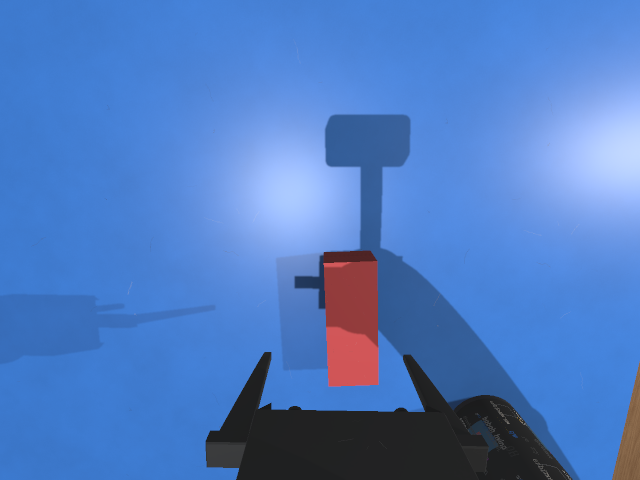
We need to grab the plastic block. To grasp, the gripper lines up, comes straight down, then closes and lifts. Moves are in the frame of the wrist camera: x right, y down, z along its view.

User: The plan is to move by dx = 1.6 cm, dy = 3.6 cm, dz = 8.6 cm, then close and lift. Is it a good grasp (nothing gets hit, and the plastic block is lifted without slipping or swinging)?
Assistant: No.

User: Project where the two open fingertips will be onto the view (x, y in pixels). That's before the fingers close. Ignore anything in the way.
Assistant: [308, 364] and [396, 366]

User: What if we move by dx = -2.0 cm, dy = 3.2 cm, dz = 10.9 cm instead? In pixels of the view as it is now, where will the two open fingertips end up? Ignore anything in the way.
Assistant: [266, 349] and [347, 351]

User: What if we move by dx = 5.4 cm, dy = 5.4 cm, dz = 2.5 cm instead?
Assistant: [371, 433] and [486, 435]

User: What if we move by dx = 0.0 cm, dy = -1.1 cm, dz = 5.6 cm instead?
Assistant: [283, 311] and [382, 313]

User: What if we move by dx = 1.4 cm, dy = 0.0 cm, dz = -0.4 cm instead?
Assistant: [298, 358] and [432, 360]

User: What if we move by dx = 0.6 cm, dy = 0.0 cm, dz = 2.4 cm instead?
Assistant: [287, 340] and [403, 342]

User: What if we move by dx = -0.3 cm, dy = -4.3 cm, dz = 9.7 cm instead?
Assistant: [285, 260] and [369, 261]

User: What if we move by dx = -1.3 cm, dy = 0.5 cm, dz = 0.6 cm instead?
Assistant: [249, 359] and [376, 361]
